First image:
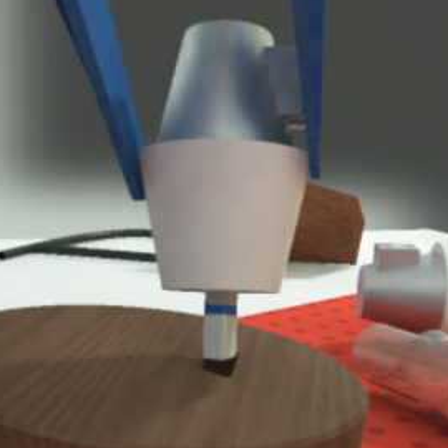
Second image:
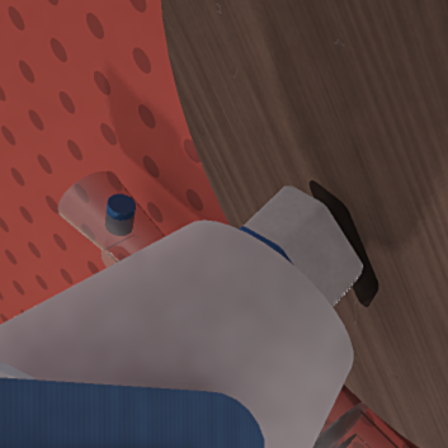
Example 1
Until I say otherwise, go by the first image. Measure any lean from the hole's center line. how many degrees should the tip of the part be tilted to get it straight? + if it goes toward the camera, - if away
-14°

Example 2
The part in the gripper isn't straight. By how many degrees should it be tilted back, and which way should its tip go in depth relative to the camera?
14°, tip away from the camera

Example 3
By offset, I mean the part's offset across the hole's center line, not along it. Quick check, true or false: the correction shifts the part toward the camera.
False

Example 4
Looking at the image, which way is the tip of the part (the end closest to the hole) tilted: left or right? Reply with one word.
right
